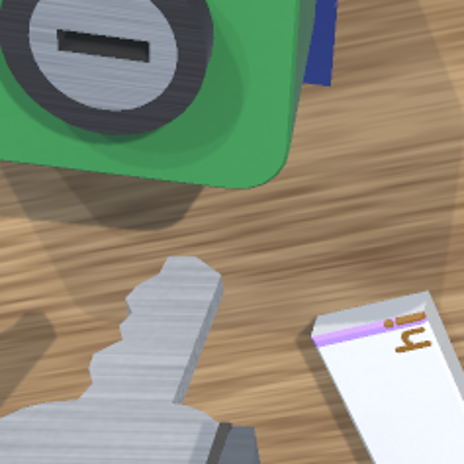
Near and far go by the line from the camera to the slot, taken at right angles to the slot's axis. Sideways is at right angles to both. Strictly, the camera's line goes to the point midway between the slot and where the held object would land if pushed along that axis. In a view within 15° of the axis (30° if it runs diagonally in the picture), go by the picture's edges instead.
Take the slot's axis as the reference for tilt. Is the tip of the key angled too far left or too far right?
Too far right
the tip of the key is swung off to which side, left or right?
right
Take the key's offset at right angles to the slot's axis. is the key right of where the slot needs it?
yes
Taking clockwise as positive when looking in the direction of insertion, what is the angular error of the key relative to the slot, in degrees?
-10°
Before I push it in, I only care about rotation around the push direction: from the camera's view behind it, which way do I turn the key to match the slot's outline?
Clockwise
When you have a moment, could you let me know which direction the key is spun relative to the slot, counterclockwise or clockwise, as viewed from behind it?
Counterclockwise
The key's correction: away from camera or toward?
Toward the camera.
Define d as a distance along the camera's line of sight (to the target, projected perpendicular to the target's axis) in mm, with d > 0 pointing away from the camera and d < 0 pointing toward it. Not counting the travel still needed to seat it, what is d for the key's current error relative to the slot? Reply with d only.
5.8
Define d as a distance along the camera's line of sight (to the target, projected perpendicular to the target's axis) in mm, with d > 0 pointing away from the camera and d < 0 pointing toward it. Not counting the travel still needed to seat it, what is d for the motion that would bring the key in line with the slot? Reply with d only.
-5.8
